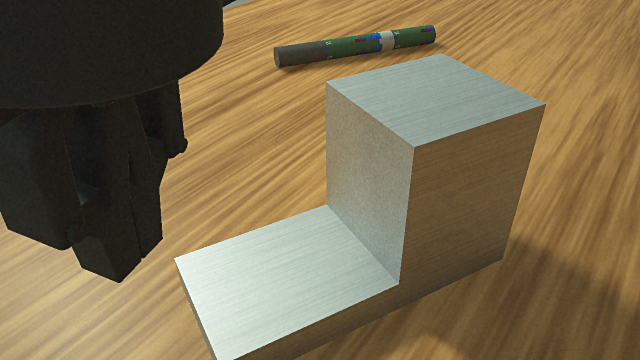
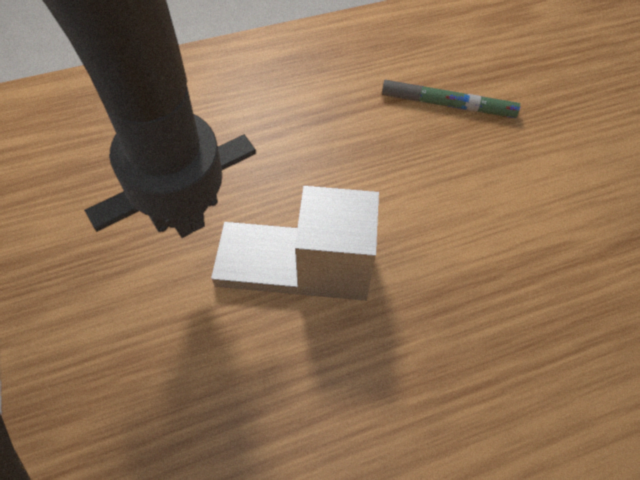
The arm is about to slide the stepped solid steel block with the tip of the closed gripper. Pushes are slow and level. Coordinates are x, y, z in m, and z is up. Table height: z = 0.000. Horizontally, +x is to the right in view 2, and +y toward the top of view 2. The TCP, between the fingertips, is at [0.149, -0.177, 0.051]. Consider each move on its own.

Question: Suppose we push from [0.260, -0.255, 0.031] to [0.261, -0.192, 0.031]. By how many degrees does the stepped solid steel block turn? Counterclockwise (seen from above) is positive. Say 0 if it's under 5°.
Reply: 29

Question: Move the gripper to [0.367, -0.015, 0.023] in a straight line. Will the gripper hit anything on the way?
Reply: No.

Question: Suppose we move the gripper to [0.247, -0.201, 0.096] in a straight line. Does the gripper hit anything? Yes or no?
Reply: No

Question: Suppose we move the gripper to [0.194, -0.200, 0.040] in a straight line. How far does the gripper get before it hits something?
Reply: All the way
